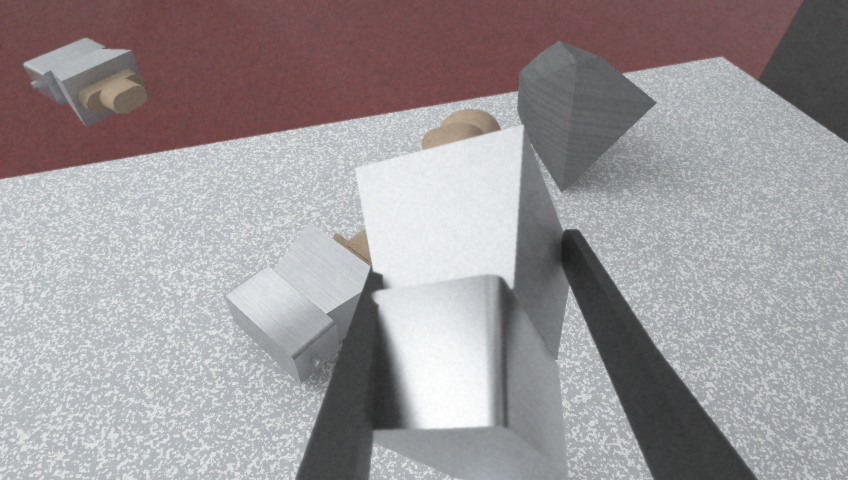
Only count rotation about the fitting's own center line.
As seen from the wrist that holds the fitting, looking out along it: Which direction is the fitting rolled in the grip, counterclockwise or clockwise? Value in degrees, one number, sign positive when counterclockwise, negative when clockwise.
24
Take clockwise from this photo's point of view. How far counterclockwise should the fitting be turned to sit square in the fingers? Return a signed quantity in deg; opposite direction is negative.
-24
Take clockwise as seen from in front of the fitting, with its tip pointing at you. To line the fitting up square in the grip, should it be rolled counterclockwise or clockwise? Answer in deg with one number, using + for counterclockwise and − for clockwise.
24
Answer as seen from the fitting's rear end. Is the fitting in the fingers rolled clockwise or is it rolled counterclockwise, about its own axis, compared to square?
counterclockwise
